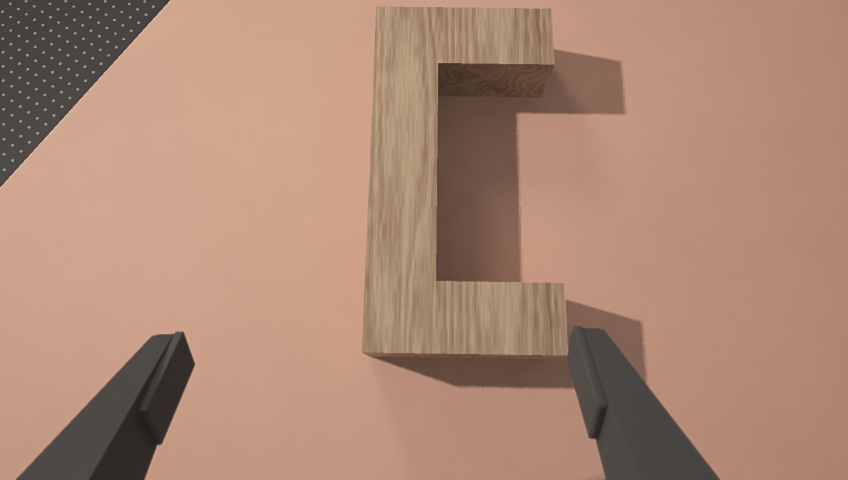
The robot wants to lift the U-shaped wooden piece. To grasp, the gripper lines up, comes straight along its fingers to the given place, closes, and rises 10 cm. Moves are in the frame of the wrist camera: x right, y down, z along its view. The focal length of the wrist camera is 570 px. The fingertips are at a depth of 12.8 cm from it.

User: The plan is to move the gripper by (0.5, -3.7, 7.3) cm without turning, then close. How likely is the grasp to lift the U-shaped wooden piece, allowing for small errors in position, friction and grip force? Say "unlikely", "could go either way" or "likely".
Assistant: could go either way

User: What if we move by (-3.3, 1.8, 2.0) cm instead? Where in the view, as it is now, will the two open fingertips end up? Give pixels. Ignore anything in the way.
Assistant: (93, 401) and (421, 396)

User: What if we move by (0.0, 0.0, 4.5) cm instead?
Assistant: (251, 319) and (531, 315)

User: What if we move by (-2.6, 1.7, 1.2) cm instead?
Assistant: (105, 407) and (450, 402)
